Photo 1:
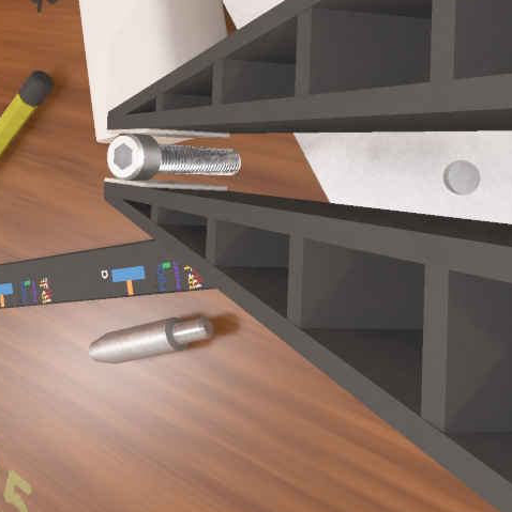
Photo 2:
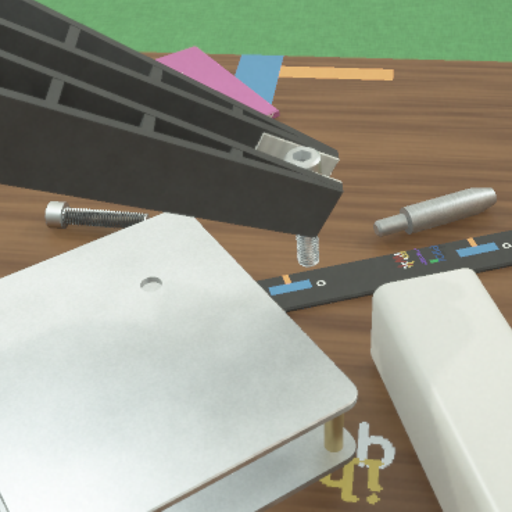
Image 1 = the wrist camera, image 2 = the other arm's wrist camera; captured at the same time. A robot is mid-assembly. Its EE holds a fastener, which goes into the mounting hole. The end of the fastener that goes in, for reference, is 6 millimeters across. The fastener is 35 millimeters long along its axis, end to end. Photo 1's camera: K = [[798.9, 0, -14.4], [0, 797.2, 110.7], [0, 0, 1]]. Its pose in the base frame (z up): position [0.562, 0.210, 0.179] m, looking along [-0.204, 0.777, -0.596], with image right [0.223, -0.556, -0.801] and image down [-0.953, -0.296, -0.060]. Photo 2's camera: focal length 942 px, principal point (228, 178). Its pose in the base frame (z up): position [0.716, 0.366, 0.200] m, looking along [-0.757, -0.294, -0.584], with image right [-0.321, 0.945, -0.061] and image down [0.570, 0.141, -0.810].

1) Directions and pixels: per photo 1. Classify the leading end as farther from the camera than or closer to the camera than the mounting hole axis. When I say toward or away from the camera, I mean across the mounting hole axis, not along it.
farther

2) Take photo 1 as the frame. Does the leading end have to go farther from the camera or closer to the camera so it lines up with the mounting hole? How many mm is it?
closer, 44.2 mm

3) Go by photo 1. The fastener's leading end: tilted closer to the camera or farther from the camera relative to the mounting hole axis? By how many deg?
farther, 2°

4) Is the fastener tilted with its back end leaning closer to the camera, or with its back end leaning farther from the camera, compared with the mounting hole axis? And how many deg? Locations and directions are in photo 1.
closer, 2°

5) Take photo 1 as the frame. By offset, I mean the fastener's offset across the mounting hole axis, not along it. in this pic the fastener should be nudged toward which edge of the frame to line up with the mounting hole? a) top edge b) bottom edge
b

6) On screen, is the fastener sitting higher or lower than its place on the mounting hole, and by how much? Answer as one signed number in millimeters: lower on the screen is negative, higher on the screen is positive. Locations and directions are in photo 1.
+1.6 mm
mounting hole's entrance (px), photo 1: (461, 177)
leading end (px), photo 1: (230, 162)
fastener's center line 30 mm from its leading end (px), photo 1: (140, 157)
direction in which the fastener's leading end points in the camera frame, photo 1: [0.78, 0.07, 0.62]
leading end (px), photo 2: (308, 260)
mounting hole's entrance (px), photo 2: (151, 284)
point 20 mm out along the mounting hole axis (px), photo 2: (143, 229)
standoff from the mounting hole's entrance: 7.5 mm
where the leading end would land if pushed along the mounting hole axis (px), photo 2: (308, 280)
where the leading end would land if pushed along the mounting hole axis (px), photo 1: (250, 162)

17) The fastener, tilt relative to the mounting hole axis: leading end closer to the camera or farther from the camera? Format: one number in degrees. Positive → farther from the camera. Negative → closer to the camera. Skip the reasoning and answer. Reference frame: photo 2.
0

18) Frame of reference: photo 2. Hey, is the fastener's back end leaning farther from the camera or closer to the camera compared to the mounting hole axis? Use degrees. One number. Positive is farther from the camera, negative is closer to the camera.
0

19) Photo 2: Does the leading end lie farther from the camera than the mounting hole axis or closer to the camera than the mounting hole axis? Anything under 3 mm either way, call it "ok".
closer

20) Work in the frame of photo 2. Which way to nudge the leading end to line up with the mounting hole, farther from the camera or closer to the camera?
farther
